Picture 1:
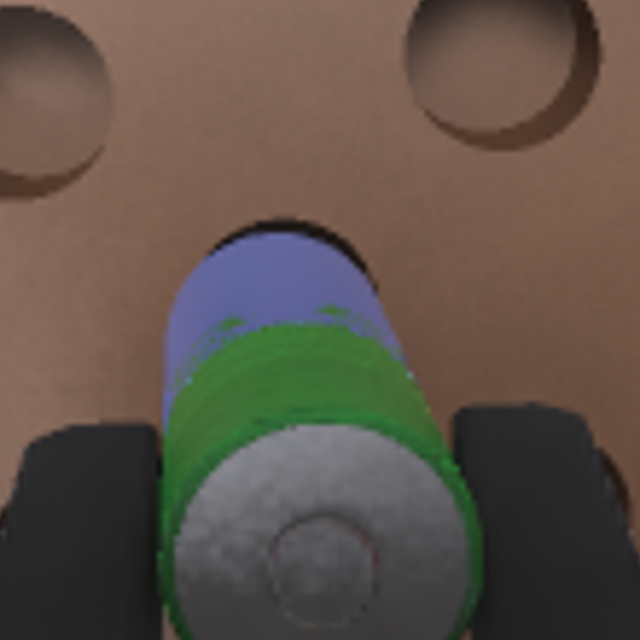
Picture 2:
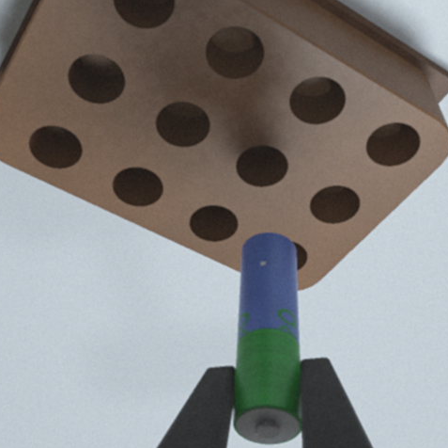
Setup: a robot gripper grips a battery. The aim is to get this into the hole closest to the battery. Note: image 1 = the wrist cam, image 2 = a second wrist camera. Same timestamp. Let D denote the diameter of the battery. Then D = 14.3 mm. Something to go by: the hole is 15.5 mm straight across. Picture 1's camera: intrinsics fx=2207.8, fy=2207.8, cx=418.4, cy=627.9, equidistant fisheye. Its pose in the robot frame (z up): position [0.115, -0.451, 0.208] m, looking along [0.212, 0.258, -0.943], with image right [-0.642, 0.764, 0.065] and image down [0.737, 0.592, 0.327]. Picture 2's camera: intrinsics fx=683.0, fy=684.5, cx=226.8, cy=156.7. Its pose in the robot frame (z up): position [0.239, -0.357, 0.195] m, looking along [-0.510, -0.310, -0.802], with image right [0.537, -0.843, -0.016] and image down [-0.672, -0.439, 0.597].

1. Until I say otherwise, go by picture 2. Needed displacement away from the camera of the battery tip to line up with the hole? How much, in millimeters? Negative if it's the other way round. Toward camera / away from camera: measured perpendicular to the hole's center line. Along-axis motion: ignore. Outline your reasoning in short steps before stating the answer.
Tip at (268, 251), hole at (262, 166)
Gap along the axis ≈ 30.8 mm
Pushed straight in, it lands at (265, 177)
Its miss has a component of 11.4 px farther from the camera
Scale that way ≈ 2.67 px/mm
Offset = 11.4 / 2.67 = 4.3 mm
=> -4.3
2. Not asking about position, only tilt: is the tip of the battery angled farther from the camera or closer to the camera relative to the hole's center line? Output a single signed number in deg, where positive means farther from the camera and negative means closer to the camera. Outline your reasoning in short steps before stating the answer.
Tip at (268, 251)
50 mm back along its center line: (267, 426)
If it were straight, that would be at (277, 426)
The difference has a component of 0.8 px farther from the camera
At about 2.8 px/mm, that's 0.8 / 2.8 = 0.3 mm
Its tail end leans asin(0.3 / 50) = 0° that way
=> 0
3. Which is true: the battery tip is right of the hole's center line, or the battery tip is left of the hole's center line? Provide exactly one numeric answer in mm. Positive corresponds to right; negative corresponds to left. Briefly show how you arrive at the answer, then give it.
Tip at (268, 251), hole at (262, 166)
Gap along the axis ≈ 30.8 mm
Pushed straight in, it lands at (265, 177)
Its miss has a component of 2.8 px right
Scale that way ≈ 3.38 px/mm
Offset = 2.8 / 3.38 = 0.8 mm
=> 0.8
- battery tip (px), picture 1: (275, 340)
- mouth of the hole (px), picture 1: (282, 314)
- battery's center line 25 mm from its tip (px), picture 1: (294, 430)
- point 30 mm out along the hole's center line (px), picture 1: (285, 401)
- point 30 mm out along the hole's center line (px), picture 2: (265, 237)
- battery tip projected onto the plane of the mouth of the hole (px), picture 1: (275, 261)
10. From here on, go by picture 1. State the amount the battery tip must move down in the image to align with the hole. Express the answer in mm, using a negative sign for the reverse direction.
4.3
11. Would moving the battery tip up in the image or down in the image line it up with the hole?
down
